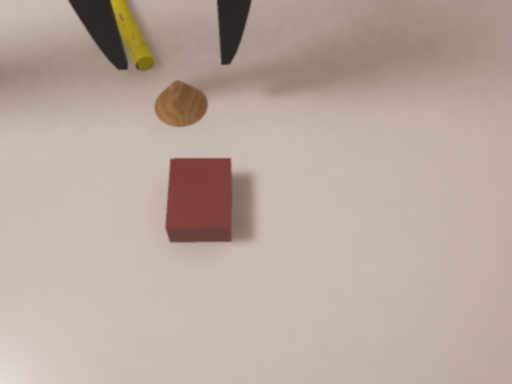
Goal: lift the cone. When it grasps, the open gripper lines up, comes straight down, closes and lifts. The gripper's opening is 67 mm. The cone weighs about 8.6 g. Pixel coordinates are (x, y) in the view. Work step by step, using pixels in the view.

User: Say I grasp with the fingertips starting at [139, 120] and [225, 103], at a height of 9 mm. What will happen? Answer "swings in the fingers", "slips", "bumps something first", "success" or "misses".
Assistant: Way in: clear.
The fingers overlap it by 7 mm from their tips.
They meet a corner or a slope.
That's too steep for friction to hold.
Answer: slips
